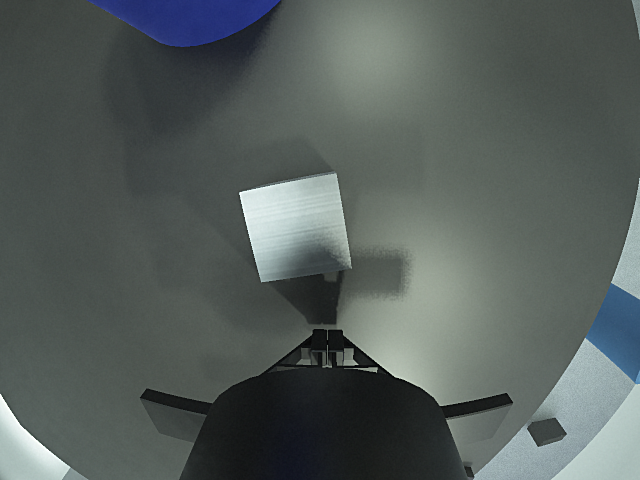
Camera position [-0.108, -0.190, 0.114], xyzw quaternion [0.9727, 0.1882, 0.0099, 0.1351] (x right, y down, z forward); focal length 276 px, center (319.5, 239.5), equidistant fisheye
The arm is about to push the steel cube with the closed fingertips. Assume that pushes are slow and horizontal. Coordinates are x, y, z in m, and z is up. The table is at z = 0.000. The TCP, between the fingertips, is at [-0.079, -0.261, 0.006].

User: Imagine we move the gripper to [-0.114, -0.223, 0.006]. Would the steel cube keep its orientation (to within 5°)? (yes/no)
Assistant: no

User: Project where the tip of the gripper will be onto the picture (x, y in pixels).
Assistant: [284, 235]

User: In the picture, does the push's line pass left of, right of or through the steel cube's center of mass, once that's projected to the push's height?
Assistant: Left of it

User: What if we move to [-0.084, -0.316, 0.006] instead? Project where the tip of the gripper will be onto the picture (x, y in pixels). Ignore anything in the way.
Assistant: [283, 401]

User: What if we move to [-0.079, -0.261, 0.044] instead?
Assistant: [326, 394]
